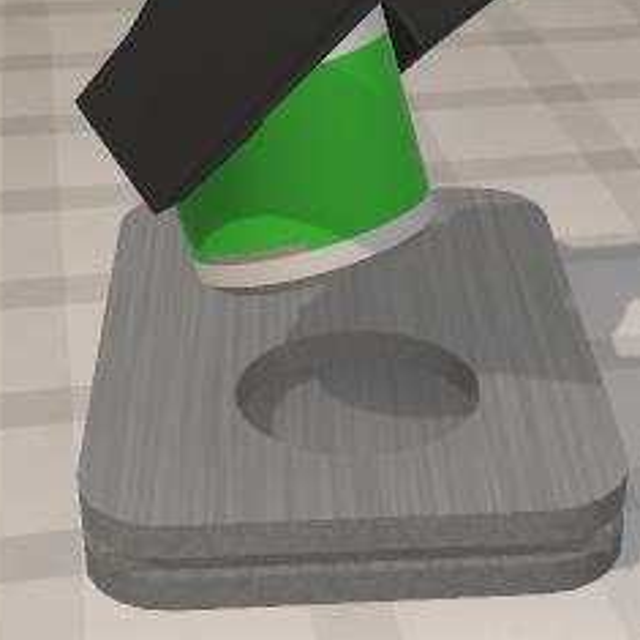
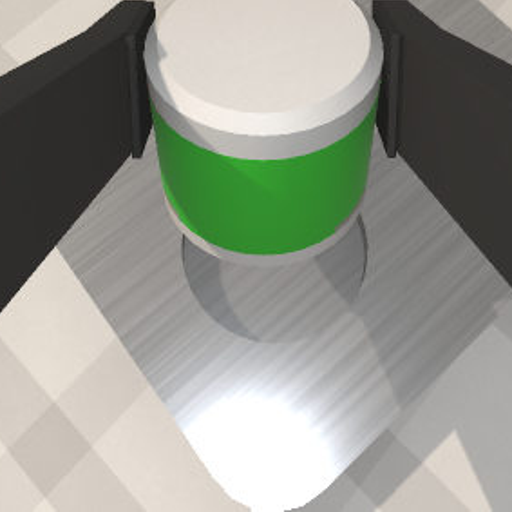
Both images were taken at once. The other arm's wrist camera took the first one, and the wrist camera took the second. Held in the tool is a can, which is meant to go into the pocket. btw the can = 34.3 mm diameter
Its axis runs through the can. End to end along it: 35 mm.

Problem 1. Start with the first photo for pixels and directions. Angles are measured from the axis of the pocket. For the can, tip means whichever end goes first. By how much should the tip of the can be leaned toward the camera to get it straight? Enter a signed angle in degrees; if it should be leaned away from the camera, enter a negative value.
-10°

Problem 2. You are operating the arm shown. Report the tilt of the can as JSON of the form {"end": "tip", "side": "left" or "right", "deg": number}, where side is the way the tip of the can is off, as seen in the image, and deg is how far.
{"end": "tip", "side": "right", "deg": 15}

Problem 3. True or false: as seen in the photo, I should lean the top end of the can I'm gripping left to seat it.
False

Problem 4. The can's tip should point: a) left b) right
a

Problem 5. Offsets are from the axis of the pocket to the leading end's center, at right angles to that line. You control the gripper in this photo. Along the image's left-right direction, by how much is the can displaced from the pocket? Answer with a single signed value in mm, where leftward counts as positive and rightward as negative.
+5.0 mm

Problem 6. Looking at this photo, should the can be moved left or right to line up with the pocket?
It should be moved right.

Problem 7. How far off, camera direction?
1.0 mm too far from the camera.

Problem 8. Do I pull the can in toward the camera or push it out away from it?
Pull it in toward the camera, 1.0 mm.
